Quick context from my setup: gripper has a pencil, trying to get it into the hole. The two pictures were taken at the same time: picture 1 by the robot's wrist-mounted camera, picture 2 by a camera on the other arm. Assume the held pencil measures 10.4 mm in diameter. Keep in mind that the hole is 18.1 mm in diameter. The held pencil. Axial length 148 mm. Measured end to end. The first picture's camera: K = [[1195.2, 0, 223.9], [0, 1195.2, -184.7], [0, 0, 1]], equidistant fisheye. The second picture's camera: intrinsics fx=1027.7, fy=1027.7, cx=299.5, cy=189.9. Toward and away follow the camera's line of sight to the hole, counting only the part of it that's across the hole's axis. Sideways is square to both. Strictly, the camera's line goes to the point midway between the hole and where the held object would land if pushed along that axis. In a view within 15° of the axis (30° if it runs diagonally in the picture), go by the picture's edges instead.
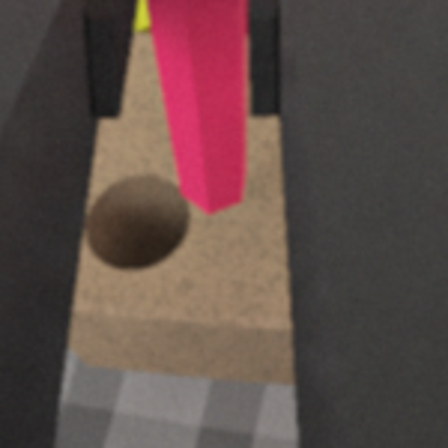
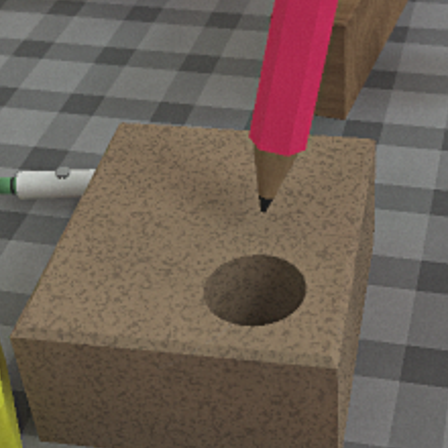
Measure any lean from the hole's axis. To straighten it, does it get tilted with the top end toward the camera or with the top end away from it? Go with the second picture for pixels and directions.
Top toward
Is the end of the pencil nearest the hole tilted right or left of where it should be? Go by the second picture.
left
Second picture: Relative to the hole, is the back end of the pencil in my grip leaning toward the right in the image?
Yes
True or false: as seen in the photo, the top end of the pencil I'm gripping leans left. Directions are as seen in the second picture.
False
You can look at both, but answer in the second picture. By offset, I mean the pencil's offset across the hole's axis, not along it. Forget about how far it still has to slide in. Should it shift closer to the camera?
Yes
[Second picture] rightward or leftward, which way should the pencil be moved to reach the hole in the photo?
leftward
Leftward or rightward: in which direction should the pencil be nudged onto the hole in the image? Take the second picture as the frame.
Leftward
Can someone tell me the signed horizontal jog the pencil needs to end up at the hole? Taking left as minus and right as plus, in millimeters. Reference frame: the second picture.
-2.5 mm
